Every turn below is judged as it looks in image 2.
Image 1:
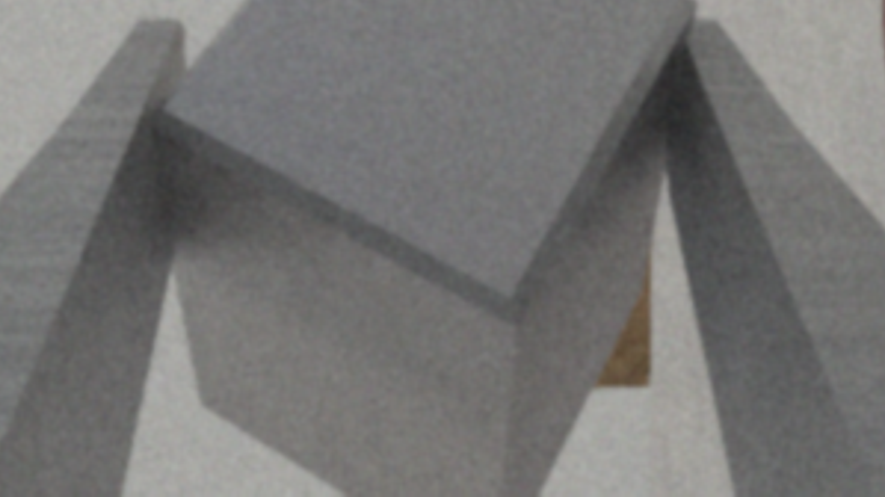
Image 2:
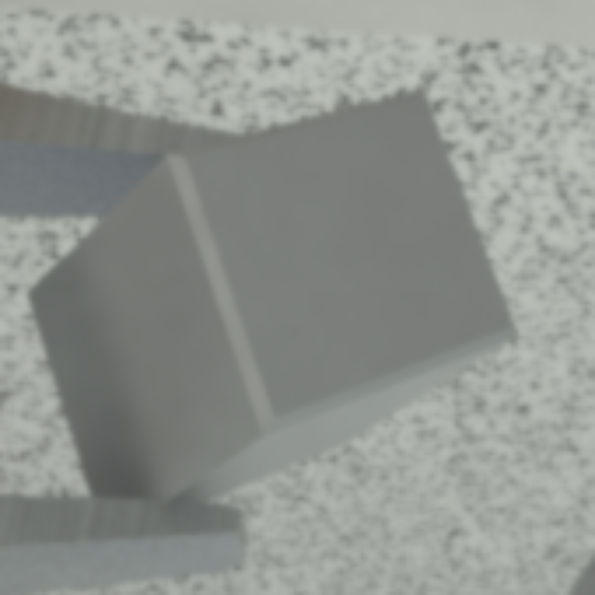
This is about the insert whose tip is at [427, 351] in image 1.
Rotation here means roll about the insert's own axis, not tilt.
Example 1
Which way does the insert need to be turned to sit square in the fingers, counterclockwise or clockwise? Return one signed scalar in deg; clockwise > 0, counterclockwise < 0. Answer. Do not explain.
30
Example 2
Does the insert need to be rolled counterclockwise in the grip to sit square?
no
